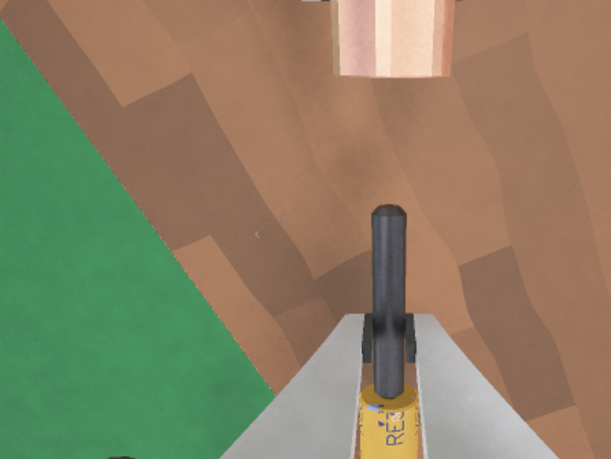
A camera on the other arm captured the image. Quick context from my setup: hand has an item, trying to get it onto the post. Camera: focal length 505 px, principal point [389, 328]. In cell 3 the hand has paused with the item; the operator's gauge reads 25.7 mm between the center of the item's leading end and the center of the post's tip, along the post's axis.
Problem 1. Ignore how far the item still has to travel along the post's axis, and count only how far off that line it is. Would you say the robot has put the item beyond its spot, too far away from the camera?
Yes
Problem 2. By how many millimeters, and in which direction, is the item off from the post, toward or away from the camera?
3 mm away from the camera
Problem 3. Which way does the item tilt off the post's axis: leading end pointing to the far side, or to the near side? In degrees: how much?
4 degrees to the far side
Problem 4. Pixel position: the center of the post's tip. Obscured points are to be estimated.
[389, 206]
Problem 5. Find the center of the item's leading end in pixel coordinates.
[390, 76]
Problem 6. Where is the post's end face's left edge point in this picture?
[378, 206]
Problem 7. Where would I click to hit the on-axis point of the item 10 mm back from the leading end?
[391, 18]
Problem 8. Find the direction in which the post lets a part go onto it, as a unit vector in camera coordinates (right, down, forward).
[0.00, 0.91, 0.41]
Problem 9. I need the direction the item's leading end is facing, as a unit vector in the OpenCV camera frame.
[-0.01, 0.88, 0.47]
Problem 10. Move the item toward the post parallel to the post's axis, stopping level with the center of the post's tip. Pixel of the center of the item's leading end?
[390, 203]
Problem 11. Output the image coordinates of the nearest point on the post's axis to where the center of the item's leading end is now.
[389, 75]
